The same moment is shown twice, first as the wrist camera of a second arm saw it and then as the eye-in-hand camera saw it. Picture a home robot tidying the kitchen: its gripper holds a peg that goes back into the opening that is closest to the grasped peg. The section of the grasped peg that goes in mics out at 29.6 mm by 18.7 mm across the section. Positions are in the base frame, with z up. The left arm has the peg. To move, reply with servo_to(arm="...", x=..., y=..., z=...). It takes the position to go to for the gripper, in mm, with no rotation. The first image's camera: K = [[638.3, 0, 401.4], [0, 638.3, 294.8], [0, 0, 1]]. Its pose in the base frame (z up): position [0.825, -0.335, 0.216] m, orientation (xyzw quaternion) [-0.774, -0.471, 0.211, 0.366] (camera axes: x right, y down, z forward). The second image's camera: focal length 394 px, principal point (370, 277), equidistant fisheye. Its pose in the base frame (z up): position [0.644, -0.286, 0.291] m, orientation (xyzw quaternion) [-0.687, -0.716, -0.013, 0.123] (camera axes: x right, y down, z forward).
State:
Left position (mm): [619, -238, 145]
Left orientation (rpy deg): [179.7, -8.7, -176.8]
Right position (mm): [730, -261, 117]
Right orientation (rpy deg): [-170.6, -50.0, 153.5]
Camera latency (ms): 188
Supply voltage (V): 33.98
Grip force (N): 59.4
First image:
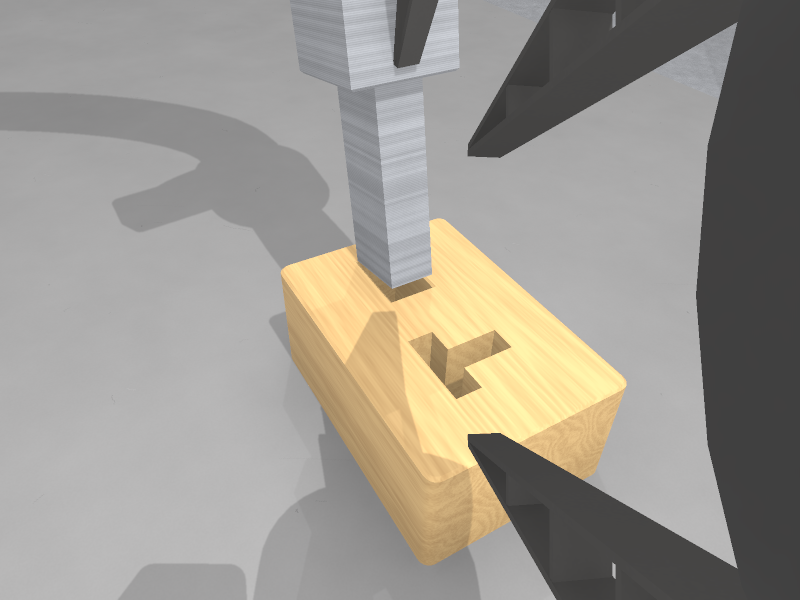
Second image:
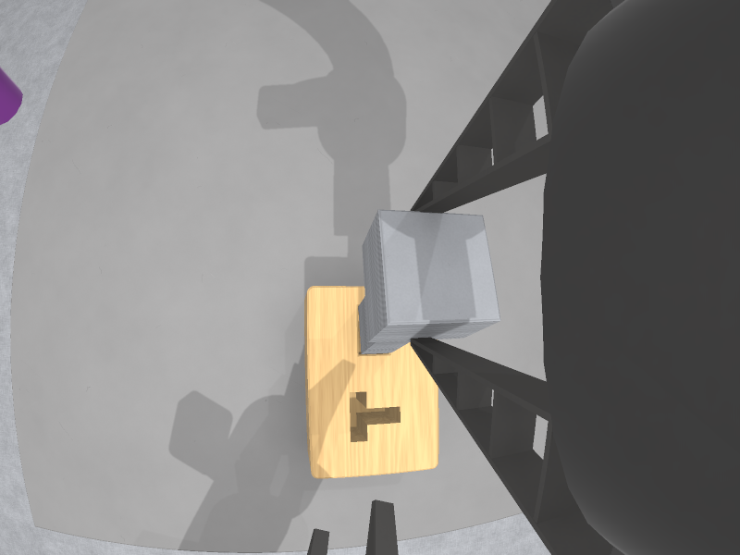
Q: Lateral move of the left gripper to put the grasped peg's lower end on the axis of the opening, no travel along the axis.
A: servo_to(arm="left", x=619, y=-238, z=145)
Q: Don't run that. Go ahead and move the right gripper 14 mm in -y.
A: servo_to(arm="right", x=730, y=-275, z=117)
